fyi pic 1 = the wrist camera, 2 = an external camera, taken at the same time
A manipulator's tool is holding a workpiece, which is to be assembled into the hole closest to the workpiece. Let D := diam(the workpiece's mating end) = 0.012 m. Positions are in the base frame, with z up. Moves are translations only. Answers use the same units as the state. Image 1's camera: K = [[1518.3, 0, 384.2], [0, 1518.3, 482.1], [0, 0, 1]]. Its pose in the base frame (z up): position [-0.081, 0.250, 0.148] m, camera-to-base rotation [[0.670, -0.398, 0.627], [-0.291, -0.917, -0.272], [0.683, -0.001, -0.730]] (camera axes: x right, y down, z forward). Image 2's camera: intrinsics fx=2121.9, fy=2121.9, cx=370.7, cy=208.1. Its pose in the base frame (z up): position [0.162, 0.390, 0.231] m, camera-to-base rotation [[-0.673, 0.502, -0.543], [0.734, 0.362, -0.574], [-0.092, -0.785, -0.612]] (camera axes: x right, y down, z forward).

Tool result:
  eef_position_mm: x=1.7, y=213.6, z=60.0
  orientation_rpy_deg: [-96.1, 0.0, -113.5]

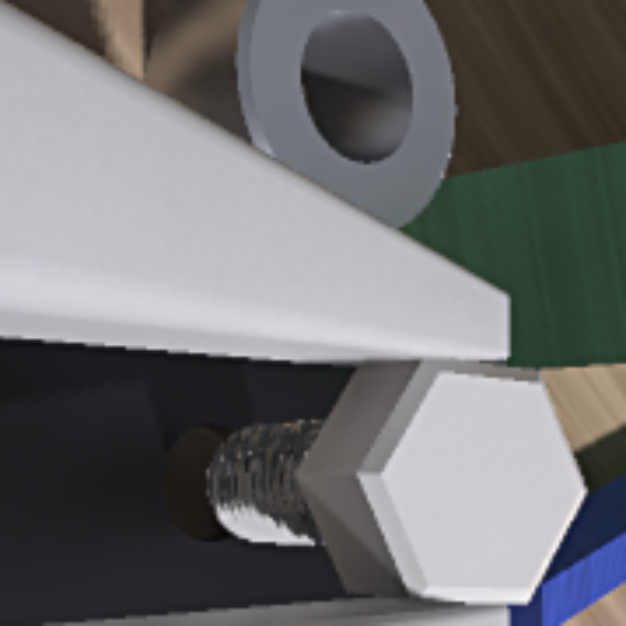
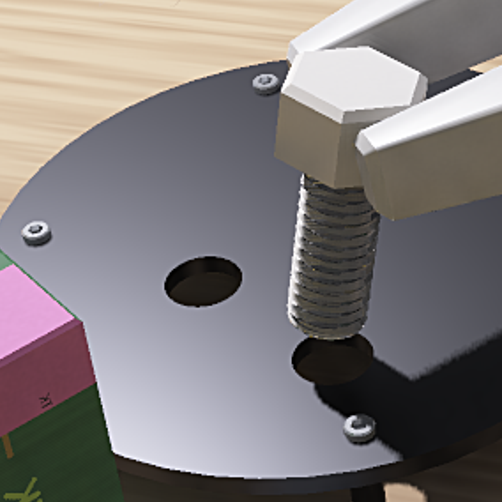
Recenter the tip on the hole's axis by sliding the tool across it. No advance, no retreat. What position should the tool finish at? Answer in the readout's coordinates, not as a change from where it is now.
x=1.6, y=213.7, z=60.0
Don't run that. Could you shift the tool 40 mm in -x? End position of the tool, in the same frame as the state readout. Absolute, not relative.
x=-38.3, y=213.6, z=60.0
